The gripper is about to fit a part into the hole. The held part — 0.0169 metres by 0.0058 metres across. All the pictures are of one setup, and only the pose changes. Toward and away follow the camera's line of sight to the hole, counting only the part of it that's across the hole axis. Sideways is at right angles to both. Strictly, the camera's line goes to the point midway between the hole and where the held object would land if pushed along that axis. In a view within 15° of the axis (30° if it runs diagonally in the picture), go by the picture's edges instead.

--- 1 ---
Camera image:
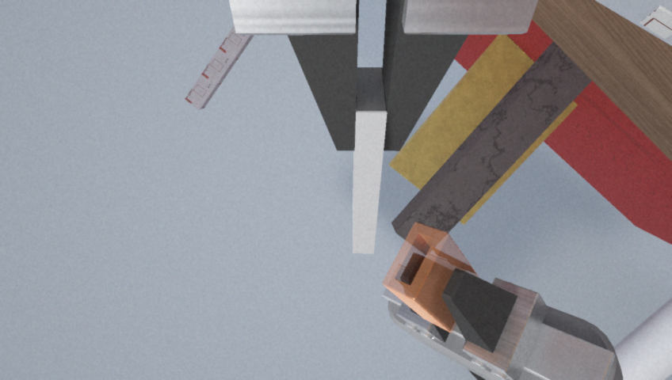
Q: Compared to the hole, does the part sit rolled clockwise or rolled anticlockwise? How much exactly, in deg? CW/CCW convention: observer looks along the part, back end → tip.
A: 36 degrees anticlockwise

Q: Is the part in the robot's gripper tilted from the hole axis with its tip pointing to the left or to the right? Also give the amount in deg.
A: 28 degrees left

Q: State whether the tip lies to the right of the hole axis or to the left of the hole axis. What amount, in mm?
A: 5.3 mm left

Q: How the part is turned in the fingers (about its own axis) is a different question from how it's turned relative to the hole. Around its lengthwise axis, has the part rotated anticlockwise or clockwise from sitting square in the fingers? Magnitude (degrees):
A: 0 degrees
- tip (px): [362, 229]
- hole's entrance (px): [414, 258]
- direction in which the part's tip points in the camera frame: [0.02, 0.69, 0.72]
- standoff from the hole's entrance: 24.0 mm

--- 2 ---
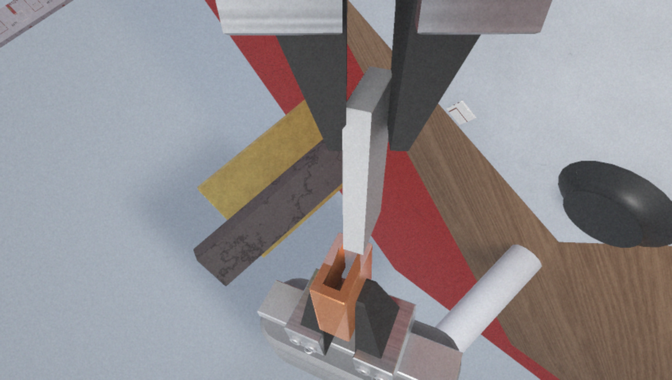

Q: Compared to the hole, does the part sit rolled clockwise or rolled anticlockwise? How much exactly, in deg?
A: 4 degrees anticlockwise

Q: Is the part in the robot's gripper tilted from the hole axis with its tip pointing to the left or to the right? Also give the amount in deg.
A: 3 degrees left

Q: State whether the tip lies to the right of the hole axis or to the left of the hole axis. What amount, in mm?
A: 7.1 mm right

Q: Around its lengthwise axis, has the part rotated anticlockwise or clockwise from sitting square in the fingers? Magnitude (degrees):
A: 19 degrees clockwise
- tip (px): [362, 229]
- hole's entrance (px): [341, 265]
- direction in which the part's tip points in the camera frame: [0.02, 0.69, 0.72]
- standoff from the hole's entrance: 23.2 mm

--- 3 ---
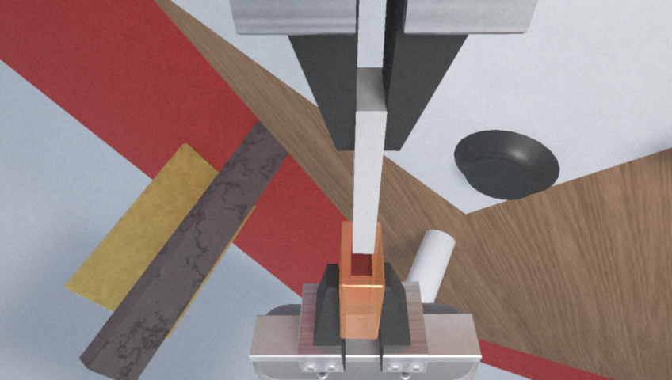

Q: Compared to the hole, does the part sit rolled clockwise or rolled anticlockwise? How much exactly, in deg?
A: 0 degrees

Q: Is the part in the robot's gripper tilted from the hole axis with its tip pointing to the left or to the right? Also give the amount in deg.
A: 0 degrees

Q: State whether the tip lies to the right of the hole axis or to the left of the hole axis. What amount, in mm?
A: 0.0 mm

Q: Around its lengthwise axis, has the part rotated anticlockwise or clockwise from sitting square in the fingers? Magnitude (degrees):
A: 0 degrees
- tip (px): [362, 229]
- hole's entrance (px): [361, 251]
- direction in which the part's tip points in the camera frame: [0.02, 0.69, 0.72]
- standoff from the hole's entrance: 10.9 mm

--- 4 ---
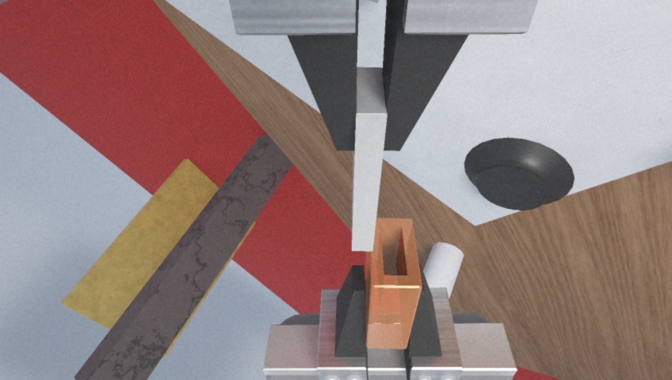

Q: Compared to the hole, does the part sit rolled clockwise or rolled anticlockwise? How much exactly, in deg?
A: 0 degrees

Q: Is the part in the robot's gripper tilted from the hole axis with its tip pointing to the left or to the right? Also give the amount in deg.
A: 1 degree left

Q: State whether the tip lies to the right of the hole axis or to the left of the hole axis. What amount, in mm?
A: 9.6 mm left

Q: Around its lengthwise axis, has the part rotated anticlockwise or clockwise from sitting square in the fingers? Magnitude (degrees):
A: 0 degrees
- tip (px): [361, 226]
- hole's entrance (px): [393, 249]
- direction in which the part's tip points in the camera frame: [0.01, 0.67, 0.74]
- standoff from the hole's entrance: 2.1 mm

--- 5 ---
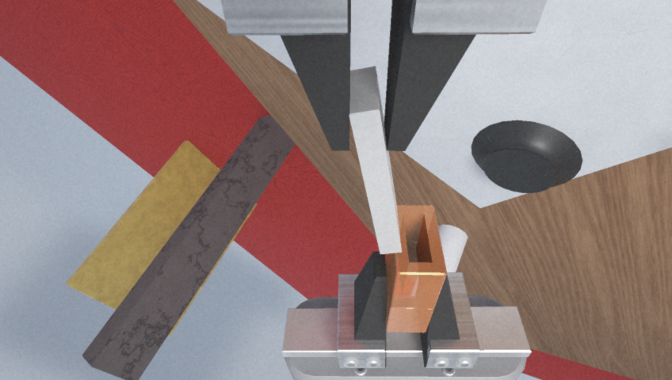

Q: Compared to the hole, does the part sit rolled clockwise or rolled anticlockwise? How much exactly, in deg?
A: 0 degrees

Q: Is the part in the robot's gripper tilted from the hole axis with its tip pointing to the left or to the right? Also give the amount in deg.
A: 11 degrees right

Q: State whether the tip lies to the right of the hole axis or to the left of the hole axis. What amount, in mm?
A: 8.1 mm left

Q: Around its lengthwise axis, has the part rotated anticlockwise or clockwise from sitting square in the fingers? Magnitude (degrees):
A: 0 degrees
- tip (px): [389, 229]
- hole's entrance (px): [416, 236]
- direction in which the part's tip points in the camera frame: [0.21, 0.69, 0.70]
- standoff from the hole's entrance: 0.8 mm

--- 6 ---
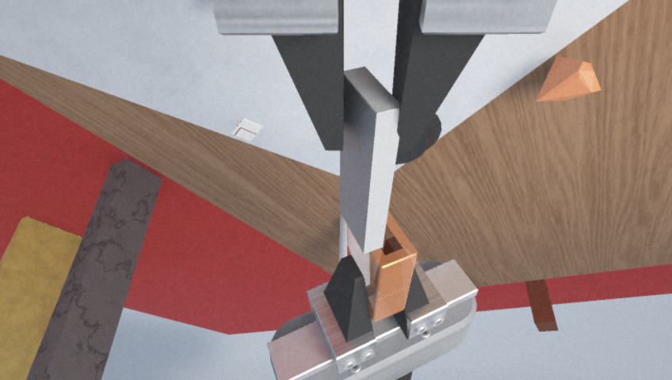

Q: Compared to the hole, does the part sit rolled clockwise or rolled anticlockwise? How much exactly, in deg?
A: 1 degree clockwise

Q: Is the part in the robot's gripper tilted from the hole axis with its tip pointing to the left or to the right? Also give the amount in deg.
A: 1 degree left

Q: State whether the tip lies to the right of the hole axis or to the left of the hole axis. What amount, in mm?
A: 6.4 mm left

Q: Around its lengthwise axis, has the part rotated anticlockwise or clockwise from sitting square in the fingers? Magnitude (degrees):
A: 25 degrees anticlockwise
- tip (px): [360, 228]
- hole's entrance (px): [380, 231]
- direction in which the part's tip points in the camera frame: [0.00, 0.68, 0.73]
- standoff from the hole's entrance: 10.7 mm

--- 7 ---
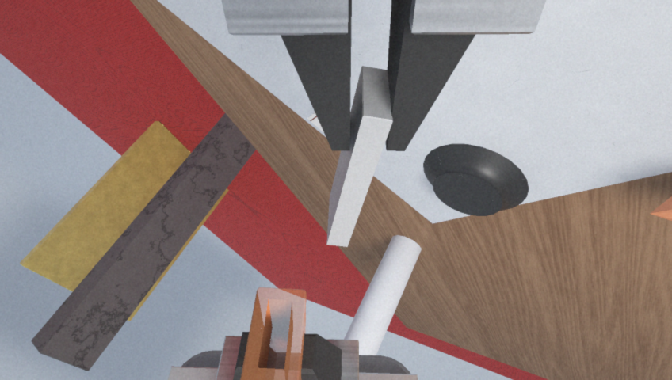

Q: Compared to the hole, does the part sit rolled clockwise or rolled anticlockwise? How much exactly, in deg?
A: 0 degrees

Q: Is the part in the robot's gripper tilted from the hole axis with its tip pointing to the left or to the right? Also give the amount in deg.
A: 6 degrees left

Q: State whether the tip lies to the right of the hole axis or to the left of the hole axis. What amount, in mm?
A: 15.9 mm right

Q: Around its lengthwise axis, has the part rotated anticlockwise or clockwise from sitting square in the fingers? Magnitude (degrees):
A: 0 degrees
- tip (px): [337, 221]
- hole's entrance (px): [275, 332]
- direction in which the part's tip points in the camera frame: [-0.16, 0.63, 0.76]
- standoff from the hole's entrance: 6.0 mm

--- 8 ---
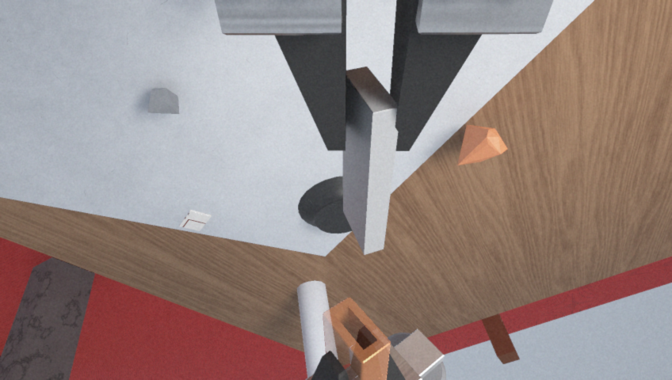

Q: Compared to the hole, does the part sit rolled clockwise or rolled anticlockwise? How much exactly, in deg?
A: 17 degrees clockwise

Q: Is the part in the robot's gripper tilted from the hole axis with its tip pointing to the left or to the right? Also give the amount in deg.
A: 1 degree left

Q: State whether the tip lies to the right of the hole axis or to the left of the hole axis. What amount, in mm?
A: 1.6 mm right

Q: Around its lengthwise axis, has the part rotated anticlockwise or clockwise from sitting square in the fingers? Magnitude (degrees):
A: 21 degrees anticlockwise
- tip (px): [362, 229]
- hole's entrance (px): [355, 327]
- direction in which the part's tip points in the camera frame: [0.02, 0.69, 0.72]
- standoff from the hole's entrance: 47.8 mm
